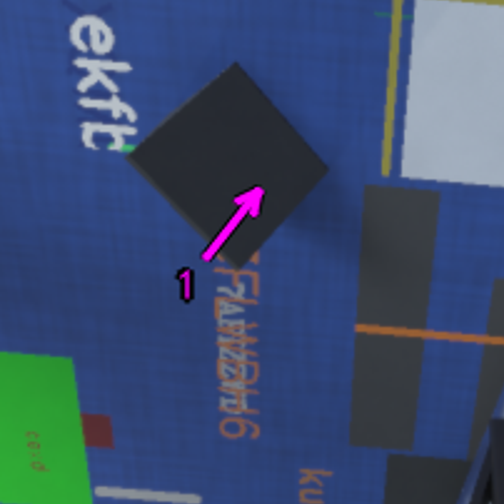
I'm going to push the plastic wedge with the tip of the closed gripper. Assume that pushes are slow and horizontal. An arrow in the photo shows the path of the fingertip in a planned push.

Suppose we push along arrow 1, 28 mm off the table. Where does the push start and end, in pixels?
From [206, 257] to [258, 191]

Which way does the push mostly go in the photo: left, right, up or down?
up

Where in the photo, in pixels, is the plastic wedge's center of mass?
[231, 163]

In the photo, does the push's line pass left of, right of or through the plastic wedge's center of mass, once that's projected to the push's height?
Right of it

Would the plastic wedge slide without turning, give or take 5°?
No.
